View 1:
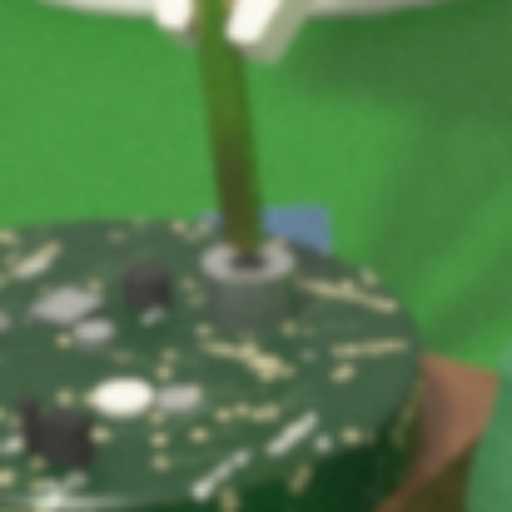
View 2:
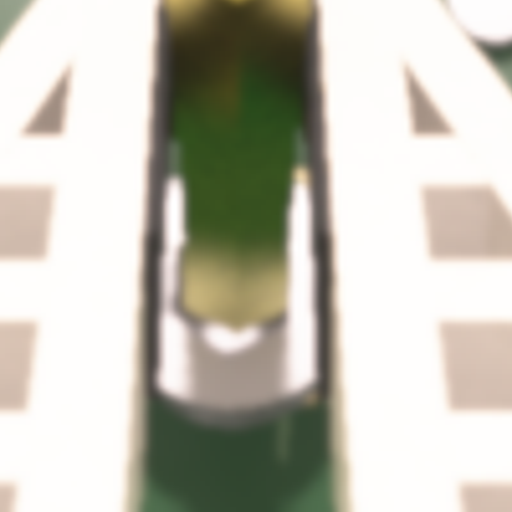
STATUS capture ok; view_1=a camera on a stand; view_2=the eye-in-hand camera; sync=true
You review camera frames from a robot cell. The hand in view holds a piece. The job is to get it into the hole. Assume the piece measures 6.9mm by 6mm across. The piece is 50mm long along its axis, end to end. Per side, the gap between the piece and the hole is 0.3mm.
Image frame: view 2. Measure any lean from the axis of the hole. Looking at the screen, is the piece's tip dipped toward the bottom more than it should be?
Yes
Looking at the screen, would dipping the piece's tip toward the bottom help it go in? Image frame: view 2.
No
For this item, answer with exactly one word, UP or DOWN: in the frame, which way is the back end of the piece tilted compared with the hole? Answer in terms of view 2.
UP
